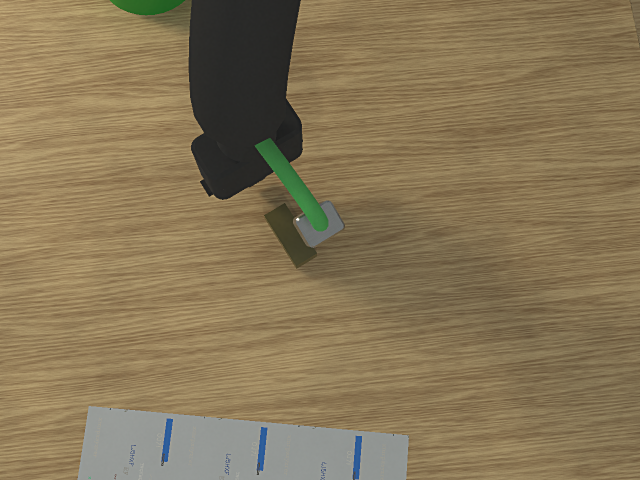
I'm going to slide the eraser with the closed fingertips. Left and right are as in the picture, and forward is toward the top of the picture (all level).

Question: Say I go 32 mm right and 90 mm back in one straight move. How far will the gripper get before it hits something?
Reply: About 33 mm
